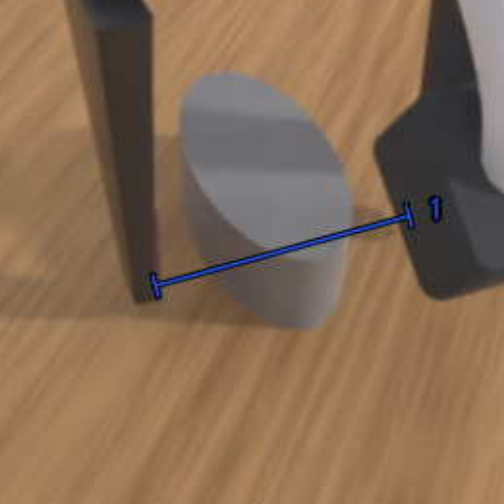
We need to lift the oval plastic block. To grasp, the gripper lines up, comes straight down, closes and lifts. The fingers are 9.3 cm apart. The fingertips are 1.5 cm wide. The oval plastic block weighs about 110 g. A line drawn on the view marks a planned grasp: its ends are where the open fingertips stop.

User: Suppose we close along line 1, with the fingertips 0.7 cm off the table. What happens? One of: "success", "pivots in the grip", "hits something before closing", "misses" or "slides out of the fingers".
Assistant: success
